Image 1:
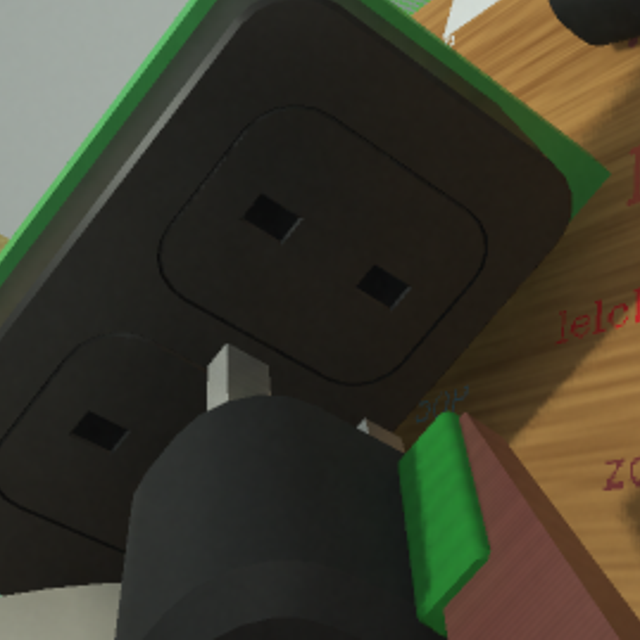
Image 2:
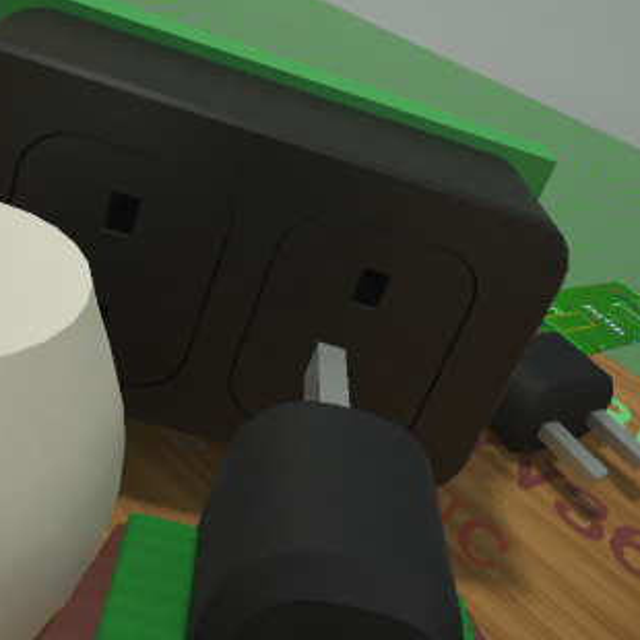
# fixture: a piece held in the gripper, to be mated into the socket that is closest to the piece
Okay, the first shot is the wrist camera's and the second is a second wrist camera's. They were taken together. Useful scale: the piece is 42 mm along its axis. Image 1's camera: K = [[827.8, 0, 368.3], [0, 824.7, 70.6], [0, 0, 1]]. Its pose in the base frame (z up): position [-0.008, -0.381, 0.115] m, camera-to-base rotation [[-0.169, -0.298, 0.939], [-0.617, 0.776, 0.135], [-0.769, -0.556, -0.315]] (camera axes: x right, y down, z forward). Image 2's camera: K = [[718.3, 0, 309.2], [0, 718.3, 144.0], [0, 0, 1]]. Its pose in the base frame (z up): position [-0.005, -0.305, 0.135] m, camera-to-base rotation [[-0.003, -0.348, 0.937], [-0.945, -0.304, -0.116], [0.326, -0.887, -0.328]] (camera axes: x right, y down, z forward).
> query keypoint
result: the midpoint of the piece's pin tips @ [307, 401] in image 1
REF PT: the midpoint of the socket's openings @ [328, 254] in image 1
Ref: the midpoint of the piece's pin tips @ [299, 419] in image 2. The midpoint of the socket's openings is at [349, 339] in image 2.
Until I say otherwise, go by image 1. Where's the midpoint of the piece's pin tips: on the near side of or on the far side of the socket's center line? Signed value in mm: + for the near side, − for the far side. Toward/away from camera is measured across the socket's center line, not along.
-6.3

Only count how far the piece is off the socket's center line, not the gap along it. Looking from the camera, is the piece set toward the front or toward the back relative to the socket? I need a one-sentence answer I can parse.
It is set toward the back.

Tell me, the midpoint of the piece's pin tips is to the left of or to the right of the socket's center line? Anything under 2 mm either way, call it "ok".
Left

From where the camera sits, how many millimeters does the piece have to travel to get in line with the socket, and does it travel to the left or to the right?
6.8 mm, to the right

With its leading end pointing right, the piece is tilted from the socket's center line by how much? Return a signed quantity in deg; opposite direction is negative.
0
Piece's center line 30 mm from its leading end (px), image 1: [339, 612]
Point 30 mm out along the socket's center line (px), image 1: [359, 380]
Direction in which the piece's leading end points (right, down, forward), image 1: [-0.17, -0.30, 0.94]
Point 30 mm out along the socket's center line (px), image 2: [360, 466]
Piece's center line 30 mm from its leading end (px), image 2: [297, 612]
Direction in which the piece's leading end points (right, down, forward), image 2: [0.00, -0.35, 0.94]
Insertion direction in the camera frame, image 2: [0.00, -0.35, 0.94]
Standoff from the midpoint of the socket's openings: 23.9 mm
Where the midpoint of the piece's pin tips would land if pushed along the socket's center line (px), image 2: [301, 325]
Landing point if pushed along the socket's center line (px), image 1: [292, 298]
